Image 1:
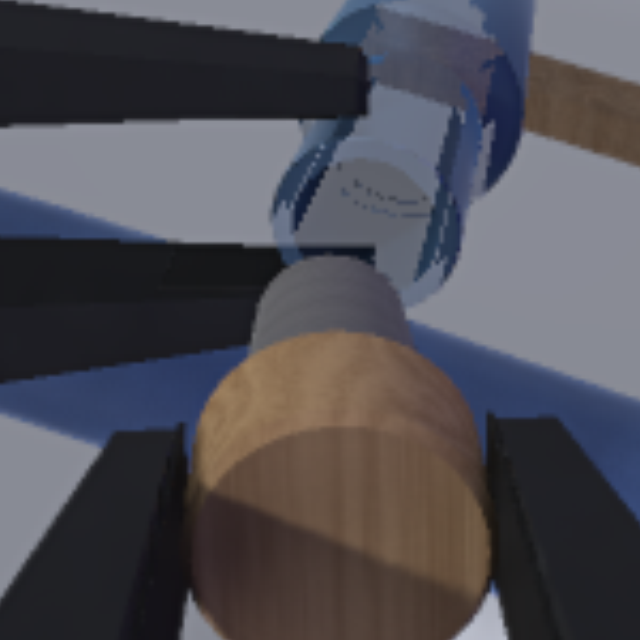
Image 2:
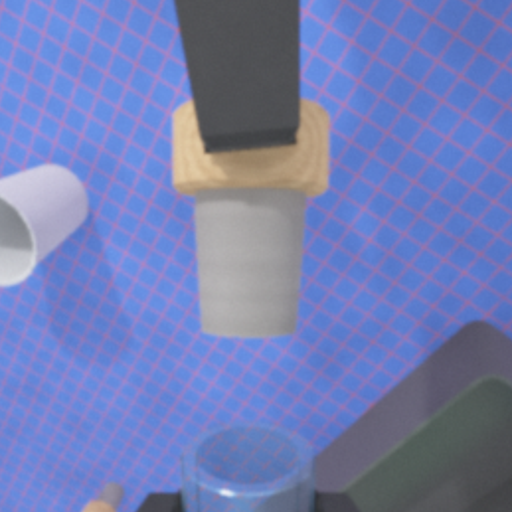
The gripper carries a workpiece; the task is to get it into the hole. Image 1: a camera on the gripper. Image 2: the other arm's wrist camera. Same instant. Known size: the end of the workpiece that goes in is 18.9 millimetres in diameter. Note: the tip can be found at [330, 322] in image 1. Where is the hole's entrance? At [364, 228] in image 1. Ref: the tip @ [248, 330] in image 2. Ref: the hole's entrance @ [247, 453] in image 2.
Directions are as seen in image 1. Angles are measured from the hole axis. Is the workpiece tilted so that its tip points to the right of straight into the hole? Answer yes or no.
no
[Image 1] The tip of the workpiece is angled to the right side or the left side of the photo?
It is angled to the left side.
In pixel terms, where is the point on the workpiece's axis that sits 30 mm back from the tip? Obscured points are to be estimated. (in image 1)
[338, 498]
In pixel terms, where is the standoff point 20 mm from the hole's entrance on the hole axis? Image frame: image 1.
[337, 302]
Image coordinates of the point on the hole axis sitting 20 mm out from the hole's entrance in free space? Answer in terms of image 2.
[247, 353]
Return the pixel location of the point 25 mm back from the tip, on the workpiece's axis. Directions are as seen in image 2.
[250, 186]
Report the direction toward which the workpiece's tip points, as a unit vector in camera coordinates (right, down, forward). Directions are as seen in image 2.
[-0.01, 1.00, 0.07]
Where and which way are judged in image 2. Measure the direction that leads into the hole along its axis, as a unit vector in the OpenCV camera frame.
[0.00, 0.96, 0.27]
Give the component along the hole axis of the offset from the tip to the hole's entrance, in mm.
24.2 mm
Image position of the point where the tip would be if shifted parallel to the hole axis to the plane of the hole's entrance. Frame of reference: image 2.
[248, 452]
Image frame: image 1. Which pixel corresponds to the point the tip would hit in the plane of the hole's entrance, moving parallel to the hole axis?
[365, 229]
